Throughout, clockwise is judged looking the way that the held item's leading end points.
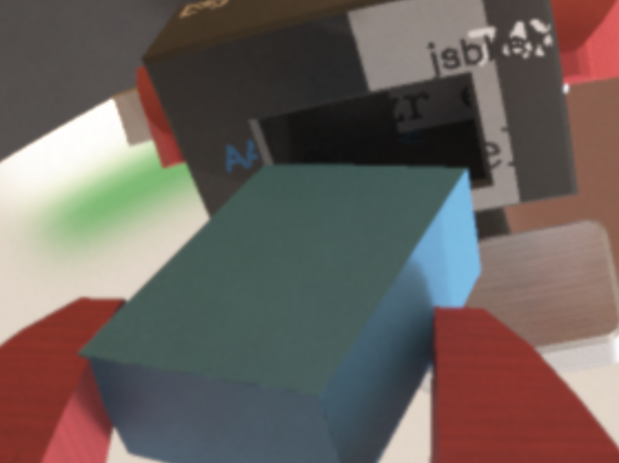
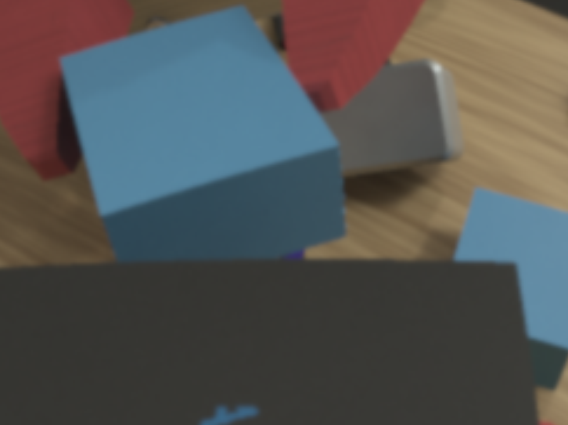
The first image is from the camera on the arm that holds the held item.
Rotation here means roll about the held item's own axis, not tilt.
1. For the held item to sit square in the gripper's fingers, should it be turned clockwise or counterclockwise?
Clockwise
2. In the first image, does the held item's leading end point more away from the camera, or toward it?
Away
